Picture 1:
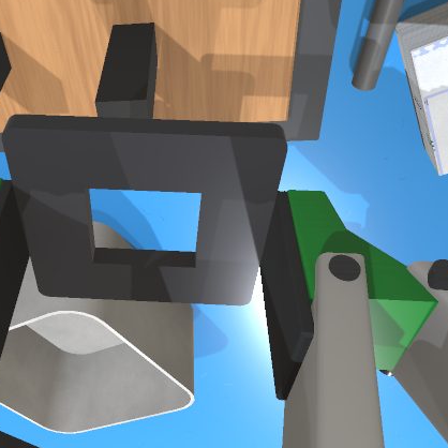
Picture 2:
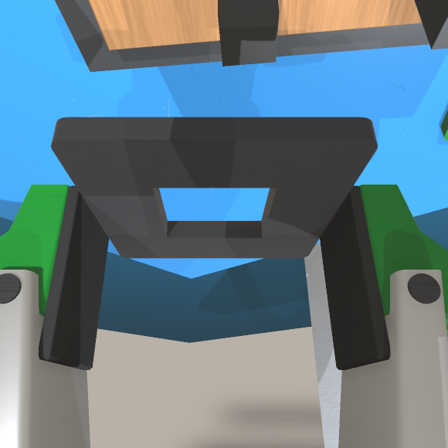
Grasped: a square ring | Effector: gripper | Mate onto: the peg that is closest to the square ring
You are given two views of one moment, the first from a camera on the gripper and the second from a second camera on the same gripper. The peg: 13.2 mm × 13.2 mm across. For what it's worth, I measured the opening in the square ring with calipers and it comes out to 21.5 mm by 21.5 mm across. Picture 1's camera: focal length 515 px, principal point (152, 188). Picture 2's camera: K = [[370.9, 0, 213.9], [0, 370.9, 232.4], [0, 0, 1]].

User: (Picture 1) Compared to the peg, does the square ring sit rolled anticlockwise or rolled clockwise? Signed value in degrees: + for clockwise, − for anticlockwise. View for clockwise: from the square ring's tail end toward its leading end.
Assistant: +6

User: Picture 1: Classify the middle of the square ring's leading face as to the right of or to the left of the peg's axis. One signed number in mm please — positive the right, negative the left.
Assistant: +7.3

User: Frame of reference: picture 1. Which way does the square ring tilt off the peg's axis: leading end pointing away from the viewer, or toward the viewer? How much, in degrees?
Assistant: 0°

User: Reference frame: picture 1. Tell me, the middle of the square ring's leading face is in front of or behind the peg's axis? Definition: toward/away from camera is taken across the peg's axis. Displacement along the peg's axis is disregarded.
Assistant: In front

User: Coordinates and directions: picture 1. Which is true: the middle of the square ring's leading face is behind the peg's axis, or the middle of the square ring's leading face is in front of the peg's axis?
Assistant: In front

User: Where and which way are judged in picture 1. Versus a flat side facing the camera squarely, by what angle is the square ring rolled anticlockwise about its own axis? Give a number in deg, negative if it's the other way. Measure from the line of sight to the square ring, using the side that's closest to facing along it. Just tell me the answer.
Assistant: +3

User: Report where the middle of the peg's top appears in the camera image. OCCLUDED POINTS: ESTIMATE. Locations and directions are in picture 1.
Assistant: (123, 122)

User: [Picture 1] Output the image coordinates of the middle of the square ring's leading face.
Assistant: (145, 214)

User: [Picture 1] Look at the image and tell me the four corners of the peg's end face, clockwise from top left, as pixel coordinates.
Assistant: (94, 102), (146, 99), (150, 141), (102, 142)

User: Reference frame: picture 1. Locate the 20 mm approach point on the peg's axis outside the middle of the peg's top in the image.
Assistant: (115, 172)

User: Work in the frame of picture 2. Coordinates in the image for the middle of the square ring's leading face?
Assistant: (214, 197)

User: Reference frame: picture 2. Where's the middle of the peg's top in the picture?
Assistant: (248, 40)

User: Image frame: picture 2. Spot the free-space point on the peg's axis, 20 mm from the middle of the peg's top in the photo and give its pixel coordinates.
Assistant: (252, 106)

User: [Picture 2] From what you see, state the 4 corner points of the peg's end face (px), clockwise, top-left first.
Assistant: (217, 16), (279, 11), (275, 62), (222, 66)

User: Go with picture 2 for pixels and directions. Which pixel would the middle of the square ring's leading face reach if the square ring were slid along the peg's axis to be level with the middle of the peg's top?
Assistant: (214, 61)

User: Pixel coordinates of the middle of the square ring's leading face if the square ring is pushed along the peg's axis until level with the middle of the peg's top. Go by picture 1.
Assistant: (154, 105)

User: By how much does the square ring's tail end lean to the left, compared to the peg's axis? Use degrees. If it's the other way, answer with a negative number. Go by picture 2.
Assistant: 0
